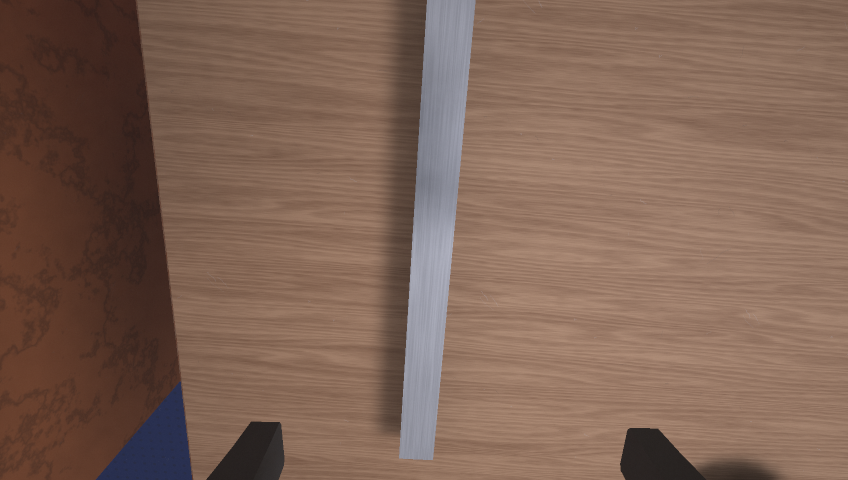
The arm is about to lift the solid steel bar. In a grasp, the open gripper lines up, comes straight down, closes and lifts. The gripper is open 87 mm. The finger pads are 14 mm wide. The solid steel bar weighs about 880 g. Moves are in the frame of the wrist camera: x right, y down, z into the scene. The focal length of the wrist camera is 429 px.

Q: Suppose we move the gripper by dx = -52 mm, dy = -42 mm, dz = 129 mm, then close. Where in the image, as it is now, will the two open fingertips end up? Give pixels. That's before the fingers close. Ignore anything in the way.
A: (265, 256) and (422, 260)

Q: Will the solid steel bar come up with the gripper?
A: No.
